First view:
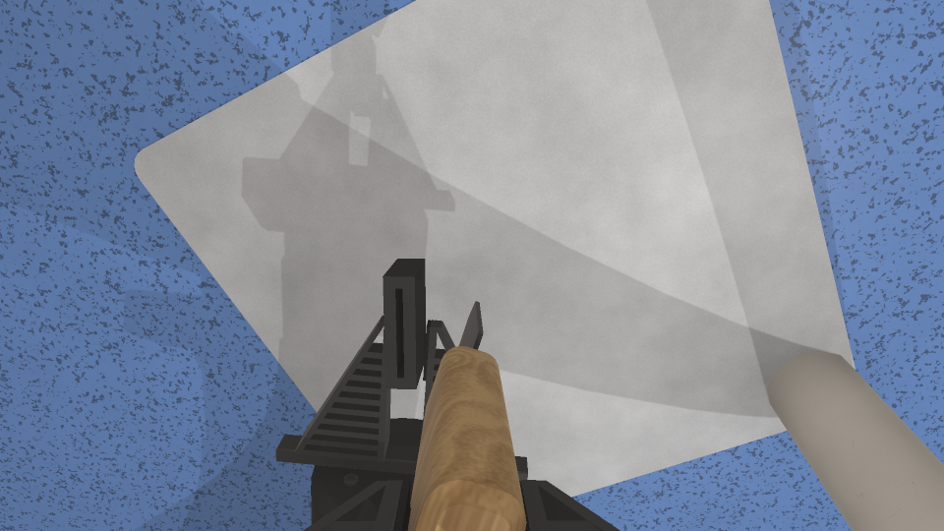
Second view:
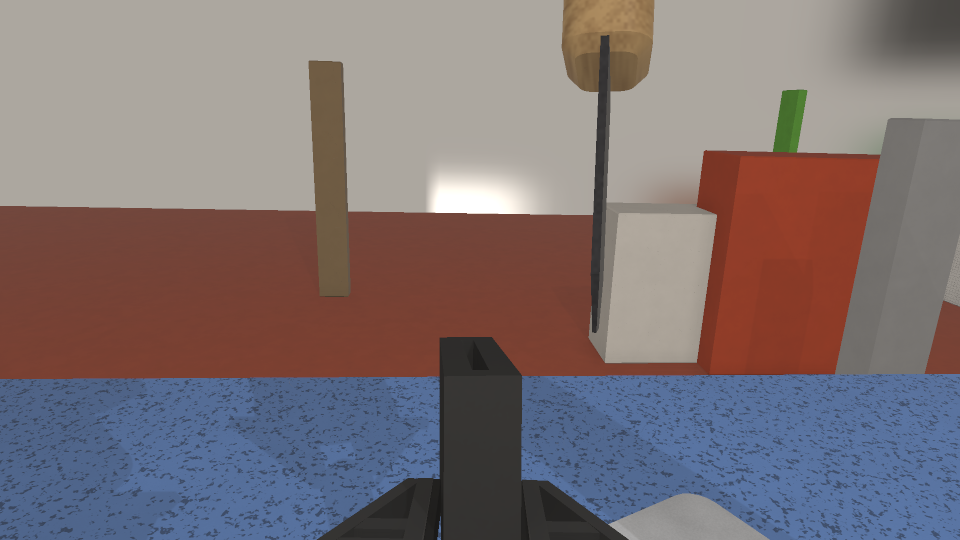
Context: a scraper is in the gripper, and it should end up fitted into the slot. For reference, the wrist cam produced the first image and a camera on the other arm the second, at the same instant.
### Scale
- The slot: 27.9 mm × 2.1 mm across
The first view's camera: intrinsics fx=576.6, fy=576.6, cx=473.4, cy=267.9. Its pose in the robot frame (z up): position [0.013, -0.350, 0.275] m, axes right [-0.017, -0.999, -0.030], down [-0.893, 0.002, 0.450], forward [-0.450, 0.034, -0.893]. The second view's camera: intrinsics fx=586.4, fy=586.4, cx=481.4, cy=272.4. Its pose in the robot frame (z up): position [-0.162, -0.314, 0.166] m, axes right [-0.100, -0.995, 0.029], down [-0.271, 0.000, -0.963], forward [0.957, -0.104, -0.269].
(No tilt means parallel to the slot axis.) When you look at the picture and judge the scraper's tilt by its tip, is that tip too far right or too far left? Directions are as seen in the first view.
The tip is too far left.

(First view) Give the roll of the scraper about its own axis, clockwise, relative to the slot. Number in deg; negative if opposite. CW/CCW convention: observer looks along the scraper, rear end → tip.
18

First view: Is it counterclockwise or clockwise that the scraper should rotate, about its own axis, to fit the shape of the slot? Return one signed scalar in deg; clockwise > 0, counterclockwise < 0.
-18

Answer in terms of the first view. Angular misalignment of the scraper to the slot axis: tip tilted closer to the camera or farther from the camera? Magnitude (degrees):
4 degrees farther

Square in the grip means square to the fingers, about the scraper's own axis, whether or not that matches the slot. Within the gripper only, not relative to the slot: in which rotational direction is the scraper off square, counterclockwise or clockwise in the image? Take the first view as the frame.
Clockwise
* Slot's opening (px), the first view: (399, 334)
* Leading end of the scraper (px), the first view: (462, 338)
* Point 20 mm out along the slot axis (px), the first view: (388, 358)
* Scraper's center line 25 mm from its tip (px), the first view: (462, 366)
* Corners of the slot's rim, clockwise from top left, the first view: (395, 288), (402, 288), (404, 378), (397, 378)
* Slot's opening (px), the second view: (472, 352)
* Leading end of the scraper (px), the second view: (595, 330)
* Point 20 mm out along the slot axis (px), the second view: (473, 218)
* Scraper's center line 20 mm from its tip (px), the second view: (601, 199)
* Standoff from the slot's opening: 3 mm
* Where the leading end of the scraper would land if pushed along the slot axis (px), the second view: (595, 351)
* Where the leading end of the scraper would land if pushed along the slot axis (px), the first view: (462, 334)

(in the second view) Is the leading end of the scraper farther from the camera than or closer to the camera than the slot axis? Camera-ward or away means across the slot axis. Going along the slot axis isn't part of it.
Farther
